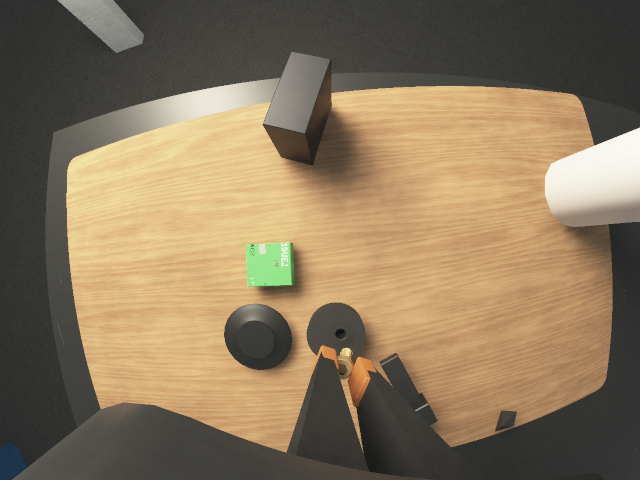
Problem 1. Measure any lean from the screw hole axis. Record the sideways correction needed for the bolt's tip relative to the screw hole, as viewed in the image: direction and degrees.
Left, 8°
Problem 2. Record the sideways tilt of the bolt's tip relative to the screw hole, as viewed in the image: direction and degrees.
Right, 8°
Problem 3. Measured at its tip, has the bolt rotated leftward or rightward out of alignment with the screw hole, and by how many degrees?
Rightward, 8°
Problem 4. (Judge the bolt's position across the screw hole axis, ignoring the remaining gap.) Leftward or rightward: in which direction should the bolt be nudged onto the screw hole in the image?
Leftward
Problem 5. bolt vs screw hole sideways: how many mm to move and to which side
2.5 mm, left
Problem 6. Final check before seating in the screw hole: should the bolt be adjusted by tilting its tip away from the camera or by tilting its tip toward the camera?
It should be adjusted by tilting its tip 4° toward the camera.
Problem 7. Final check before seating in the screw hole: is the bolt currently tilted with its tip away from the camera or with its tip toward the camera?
It is tilted with its tip 4° away from the camera.
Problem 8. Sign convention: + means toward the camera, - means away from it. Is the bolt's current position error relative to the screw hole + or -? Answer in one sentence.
The error is +.
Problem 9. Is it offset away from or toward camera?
Toward
